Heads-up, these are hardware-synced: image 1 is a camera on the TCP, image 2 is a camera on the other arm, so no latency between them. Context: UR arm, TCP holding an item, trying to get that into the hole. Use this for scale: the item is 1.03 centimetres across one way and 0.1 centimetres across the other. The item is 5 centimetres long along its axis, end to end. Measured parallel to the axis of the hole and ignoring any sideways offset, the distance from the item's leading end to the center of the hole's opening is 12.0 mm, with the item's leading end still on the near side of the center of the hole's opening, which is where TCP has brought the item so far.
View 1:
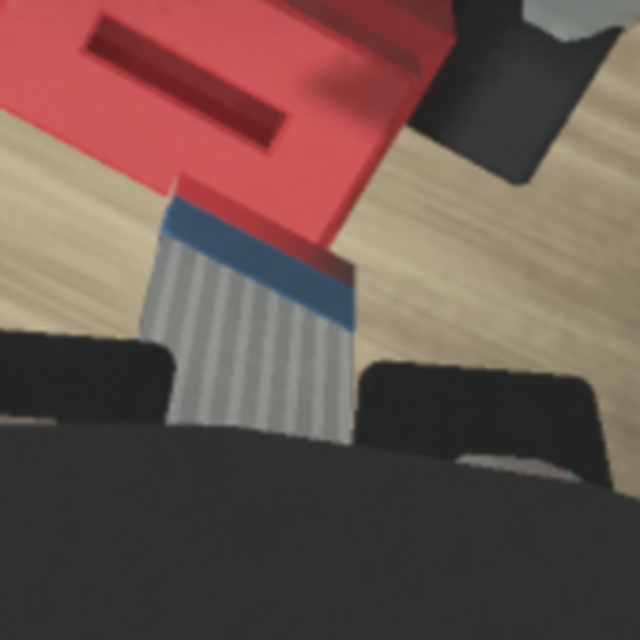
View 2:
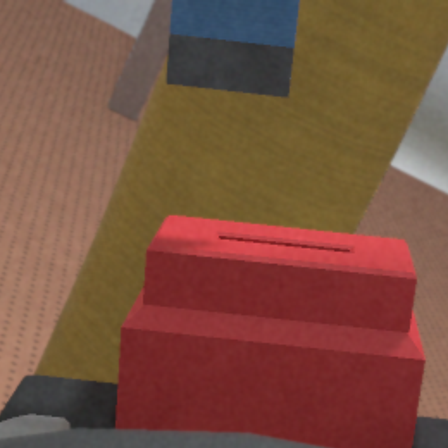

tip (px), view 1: (263,226)
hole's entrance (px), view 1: (186,83)
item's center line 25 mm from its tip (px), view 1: (242,403)
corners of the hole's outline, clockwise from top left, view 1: (103,15), (288,116), (268,150), (84,50)
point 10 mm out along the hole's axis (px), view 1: (174,137)
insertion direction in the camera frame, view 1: [0.04, -0.39, 0.92]
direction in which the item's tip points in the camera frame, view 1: [0.04, -0.37, 0.93]
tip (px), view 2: (227,90)
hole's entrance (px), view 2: (284,242)
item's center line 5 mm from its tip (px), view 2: (233,27)
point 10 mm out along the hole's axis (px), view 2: (296,124)
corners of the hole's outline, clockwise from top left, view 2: (219,232), (350,246), (351,252), (217,237)
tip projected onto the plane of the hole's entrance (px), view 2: (215,231)
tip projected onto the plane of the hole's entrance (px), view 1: (272,156)

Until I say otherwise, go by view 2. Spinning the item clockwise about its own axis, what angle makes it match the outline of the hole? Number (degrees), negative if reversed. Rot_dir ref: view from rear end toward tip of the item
0.6

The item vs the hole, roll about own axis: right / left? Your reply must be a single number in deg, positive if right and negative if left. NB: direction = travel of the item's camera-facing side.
0.6

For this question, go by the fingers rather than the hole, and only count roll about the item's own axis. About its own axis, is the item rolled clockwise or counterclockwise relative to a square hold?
clockwise

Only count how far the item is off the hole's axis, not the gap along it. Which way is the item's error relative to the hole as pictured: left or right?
Left

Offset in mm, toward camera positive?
-1.5 mm

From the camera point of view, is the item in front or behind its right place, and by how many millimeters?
Behind, 1.5 mm

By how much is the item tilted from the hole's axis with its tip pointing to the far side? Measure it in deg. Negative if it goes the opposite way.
1.4
